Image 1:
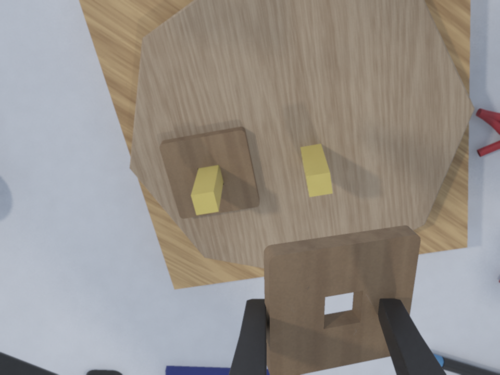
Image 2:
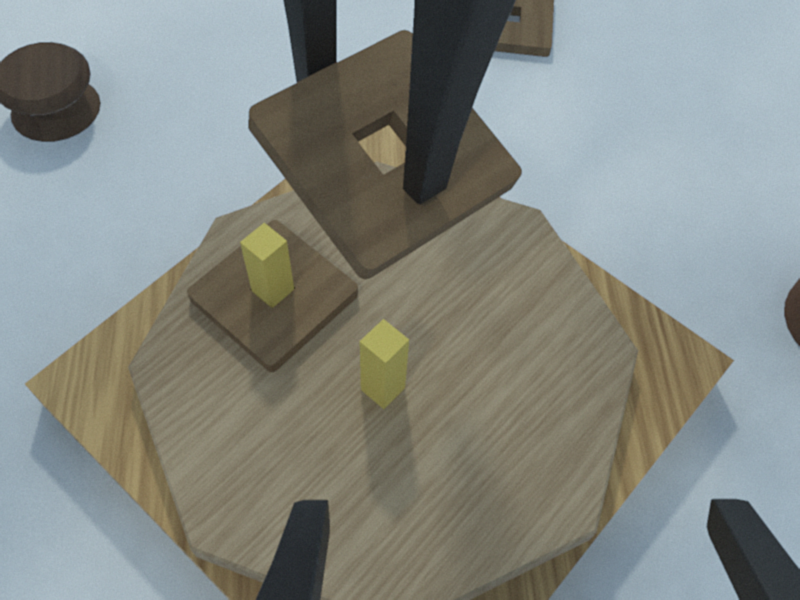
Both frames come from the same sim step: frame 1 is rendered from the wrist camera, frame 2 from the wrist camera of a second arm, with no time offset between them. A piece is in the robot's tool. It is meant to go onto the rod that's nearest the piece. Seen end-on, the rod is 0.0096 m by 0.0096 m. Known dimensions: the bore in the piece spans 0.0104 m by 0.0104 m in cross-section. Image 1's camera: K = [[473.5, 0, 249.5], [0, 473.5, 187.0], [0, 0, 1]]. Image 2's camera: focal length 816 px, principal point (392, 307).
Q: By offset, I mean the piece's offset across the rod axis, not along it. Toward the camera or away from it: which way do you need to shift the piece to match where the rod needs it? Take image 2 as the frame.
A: Toward
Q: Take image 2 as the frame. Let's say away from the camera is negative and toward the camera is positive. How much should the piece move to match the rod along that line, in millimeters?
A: +4 mm
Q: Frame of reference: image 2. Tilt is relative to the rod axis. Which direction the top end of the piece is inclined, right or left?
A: It is inclined to the right.
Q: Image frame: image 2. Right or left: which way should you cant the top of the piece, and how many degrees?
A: Left, 10 degrees
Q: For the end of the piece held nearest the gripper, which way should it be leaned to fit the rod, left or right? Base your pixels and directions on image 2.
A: left
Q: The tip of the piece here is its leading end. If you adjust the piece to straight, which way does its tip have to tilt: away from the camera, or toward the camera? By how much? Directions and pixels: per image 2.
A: Toward the camera, 10 degrees
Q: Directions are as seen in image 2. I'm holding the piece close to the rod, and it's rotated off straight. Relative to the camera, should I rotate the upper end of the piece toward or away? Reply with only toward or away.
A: away
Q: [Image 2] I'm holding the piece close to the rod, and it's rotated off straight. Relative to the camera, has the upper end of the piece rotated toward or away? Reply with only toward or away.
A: toward
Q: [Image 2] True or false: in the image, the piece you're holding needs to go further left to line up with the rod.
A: False
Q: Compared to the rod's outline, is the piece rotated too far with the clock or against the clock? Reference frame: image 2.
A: with
